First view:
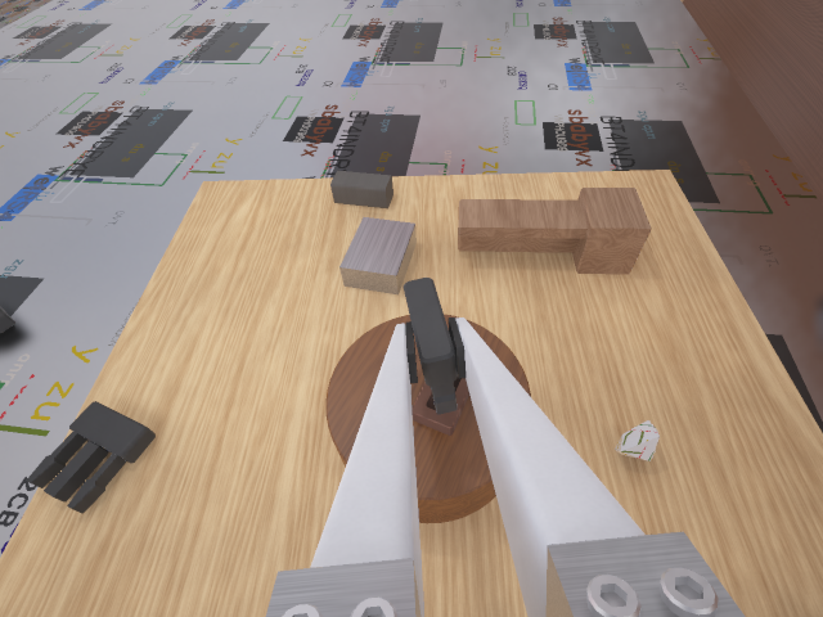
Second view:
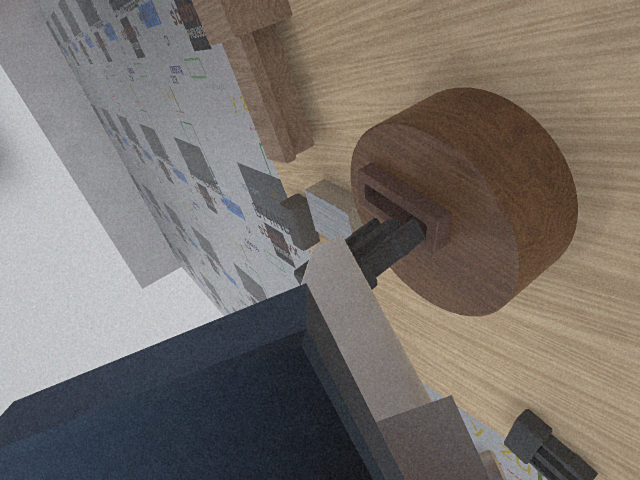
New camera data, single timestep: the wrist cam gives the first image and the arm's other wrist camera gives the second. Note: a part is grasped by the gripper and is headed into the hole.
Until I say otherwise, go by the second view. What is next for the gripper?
Swing the part's rear end 4° up in the image and 5° towards the camera, pivoting on its leading end. Turn it 35° clockwise, as seen from its rear end. Move the part 6.1 mm up in the image and 0.6 mm away from the camera. Then slide it straight in.
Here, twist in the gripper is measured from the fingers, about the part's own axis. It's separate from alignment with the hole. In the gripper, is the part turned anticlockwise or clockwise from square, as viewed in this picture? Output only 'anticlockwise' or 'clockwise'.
anticlockwise
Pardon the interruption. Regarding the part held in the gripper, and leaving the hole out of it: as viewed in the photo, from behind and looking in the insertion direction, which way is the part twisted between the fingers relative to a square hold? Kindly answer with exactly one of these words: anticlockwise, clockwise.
anticlockwise
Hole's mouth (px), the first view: (451, 375)
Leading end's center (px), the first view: (439, 380)
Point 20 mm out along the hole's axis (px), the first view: (452, 348)
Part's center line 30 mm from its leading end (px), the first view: (430, 332)
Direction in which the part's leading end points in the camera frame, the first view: [0.15, 0.66, 0.73]
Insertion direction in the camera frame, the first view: [0.05, 0.63, 0.77]
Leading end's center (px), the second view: (397, 227)
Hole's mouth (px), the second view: (393, 210)
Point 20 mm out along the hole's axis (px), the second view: (353, 236)
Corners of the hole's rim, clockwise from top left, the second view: (364, 182), (427, 224), (425, 241), (364, 199)
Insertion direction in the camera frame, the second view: [0.79, -0.49, 0.37]
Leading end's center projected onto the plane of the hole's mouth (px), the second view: (403, 223)
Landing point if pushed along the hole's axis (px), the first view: (439, 383)
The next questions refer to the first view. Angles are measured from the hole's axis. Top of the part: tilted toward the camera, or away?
Away
